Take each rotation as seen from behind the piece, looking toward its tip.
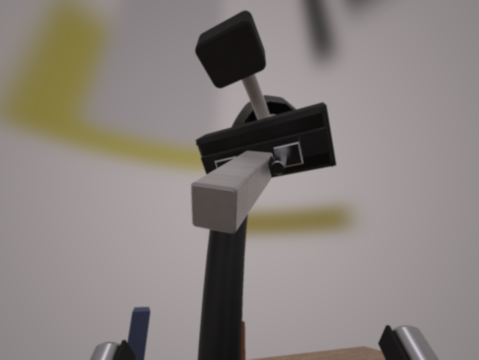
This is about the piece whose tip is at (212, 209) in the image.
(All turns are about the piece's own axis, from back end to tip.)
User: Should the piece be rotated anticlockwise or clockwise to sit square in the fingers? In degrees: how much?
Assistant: clockwise, 17 degrees
